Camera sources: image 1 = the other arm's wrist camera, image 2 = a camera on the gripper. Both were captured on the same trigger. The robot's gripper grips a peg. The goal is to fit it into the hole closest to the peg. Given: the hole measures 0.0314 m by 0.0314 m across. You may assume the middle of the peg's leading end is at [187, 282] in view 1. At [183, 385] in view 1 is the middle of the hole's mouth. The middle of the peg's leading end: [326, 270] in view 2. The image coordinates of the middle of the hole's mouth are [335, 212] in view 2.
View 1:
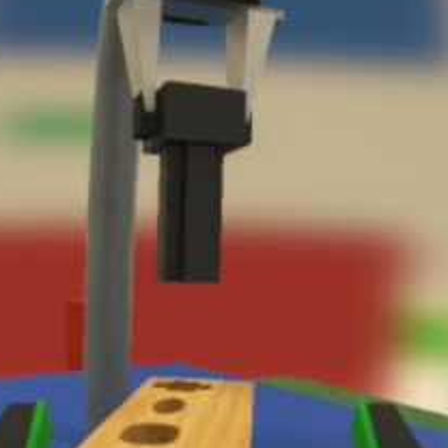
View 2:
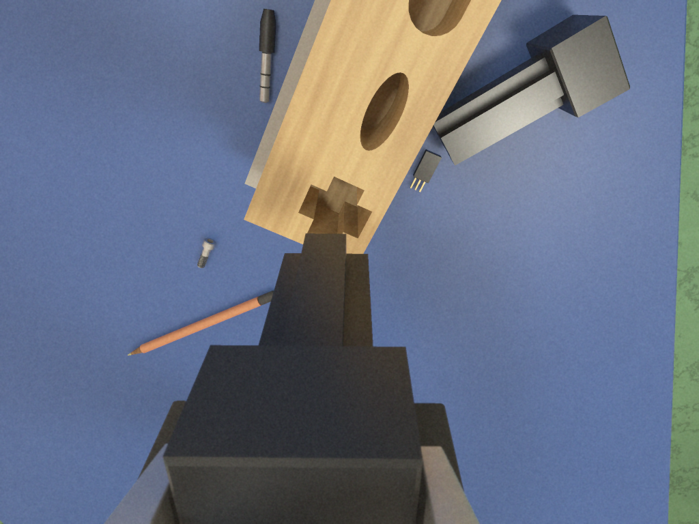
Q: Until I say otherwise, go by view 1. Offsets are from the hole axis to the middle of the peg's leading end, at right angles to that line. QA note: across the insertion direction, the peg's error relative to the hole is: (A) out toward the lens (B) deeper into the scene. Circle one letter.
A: B
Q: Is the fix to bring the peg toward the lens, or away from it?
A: Toward the lens, 1 mm.
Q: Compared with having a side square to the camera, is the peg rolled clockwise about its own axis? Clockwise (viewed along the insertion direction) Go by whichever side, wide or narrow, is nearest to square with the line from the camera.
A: No
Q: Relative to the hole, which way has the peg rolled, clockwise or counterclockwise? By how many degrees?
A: Counterclockwise, 25°
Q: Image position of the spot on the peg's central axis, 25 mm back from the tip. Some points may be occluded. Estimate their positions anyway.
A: [188, 235]
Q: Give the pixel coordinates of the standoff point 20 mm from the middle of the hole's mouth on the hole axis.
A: [184, 348]
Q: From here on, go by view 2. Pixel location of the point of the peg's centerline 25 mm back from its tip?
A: [322, 308]
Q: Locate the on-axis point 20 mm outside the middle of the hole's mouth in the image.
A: [333, 229]
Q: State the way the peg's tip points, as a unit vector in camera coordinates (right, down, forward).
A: [0.01, -0.47, 0.88]
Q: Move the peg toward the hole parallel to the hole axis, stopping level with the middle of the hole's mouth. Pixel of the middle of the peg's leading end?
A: [332, 213]
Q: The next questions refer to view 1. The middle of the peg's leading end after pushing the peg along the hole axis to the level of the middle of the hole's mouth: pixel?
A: [184, 385]
